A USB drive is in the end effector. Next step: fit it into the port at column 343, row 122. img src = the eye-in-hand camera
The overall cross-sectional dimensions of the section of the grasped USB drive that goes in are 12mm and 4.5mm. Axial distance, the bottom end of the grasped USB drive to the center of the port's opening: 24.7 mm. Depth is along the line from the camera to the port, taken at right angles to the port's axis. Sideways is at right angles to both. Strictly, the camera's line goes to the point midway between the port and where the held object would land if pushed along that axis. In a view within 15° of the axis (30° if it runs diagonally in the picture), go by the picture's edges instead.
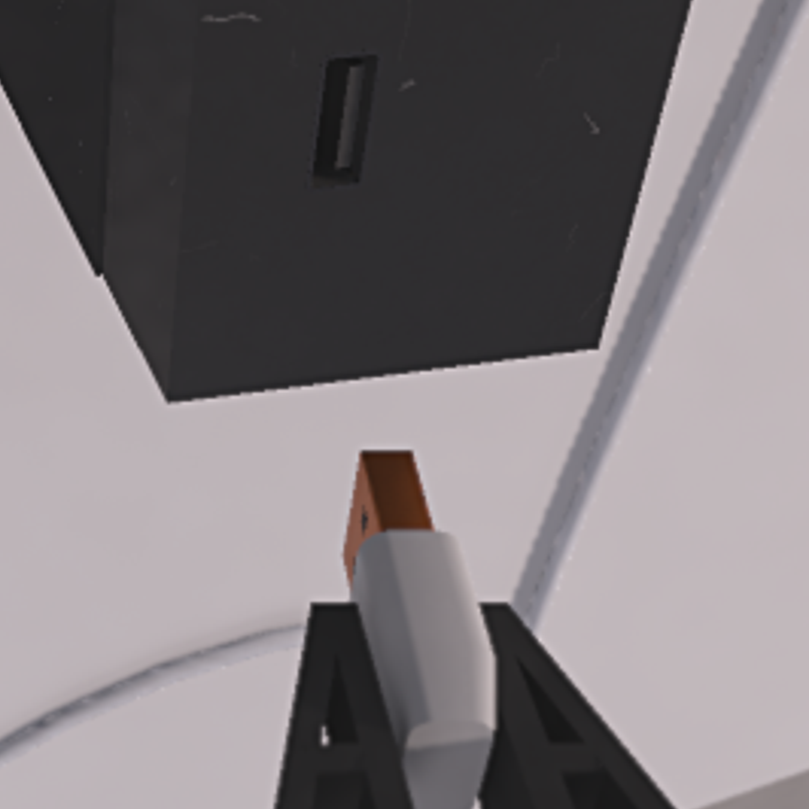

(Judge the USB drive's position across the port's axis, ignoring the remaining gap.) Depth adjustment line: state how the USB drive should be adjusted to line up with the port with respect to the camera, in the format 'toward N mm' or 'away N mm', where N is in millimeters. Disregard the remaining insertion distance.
toward 17.1 mm

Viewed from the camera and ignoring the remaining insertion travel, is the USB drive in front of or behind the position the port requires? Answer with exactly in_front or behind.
behind

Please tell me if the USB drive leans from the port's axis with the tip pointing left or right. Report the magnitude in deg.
11 deg right

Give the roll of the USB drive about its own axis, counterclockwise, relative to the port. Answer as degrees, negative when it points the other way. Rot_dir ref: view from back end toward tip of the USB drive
0
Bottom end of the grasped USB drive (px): (376, 503)
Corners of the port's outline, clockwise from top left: (327, 59), (378, 54), (359, 183), (310, 188)
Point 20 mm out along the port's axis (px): (431, 234)
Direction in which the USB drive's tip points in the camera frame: [0.00, -0.68, 0.73]
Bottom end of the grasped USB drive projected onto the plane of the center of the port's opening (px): (282, 350)
